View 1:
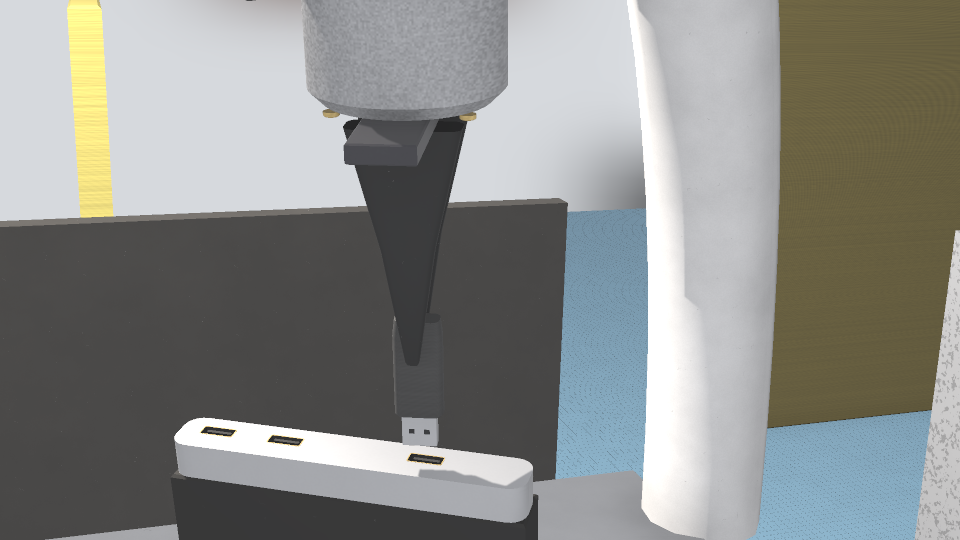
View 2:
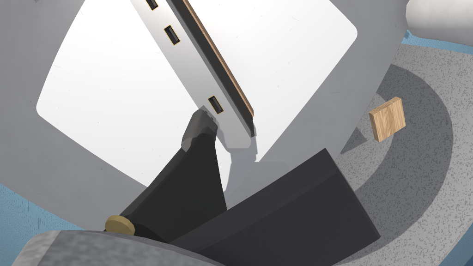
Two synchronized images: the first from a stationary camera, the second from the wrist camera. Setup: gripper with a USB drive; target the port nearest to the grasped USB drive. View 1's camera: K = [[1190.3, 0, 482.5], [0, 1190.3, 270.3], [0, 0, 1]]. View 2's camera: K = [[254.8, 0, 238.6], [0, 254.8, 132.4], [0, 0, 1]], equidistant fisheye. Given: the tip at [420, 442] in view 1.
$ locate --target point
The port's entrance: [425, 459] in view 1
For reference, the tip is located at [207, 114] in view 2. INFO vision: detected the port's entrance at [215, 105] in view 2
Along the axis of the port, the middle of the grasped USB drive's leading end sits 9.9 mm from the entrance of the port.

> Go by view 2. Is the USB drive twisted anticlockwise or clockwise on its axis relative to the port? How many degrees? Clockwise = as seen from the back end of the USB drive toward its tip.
Anticlockwise, 9°

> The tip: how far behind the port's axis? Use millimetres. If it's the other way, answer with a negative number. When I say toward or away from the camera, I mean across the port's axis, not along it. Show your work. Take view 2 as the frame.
View 2: tip at [207, 114], port at [215, 105]
View 1: tip at [420, 442], port at [425, 459]
Let g be the gap along the axis, d the offset away from view 2's camera, and s the offset to the right in view 2
s ≈ -3.4 mm
In view 2 it looks 6.9 mm out along the axis: 0.34 g + 0.94 d + 0.03 s = 6.9
In view 1 it looks 5.7 mm out along the axis: 0.85 g - 0.49 d + 0.21 s = 5.7
Solving: g = 9.8 mm, d = 3.9 mm
So: 3.9
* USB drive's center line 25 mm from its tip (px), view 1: [418, 378]
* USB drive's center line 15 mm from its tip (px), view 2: [204, 123]
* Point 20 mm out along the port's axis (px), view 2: [212, 116]
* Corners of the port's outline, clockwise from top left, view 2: [207, 99], [214, 95], [223, 110], [217, 114]
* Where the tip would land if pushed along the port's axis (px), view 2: [209, 108]
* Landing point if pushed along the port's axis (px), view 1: [421, 467]
